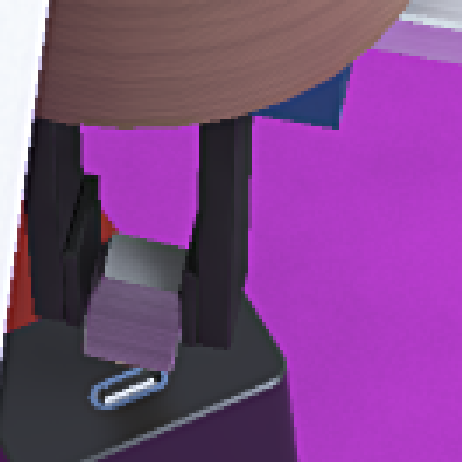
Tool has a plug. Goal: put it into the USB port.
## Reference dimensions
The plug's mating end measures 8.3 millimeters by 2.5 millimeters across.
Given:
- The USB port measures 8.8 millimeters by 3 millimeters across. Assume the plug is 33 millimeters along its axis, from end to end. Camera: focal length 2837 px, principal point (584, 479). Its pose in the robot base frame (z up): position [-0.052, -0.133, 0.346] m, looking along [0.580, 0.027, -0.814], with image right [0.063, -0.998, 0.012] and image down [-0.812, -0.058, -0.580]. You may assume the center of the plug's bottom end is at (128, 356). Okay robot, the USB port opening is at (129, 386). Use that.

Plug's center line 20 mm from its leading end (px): (139, 301)
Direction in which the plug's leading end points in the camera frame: [-0.21, 0.29, 0.93]
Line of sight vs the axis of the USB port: 38.1 deg
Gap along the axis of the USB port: 4.6 mm
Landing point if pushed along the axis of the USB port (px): (133, 379)
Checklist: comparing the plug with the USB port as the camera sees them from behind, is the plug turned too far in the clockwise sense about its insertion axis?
Yes
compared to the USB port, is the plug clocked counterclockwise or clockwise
clockwise
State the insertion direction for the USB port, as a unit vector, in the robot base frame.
[0.00, 0.00, -1.00]
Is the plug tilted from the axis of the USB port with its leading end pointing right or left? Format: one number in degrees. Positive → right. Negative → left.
-6.9
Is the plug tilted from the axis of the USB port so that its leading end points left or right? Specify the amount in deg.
6.9 deg left
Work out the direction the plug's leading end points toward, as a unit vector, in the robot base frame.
[0.29, 0.22, -0.93]
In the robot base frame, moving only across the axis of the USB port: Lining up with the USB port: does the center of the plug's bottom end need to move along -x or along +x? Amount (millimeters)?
1.1 mm -x
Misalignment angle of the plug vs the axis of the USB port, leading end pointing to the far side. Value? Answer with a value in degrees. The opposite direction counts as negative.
20.3
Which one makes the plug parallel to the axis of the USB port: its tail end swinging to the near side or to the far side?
Far side
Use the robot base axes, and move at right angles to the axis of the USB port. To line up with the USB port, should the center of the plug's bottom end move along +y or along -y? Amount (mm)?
0.3 mm +y
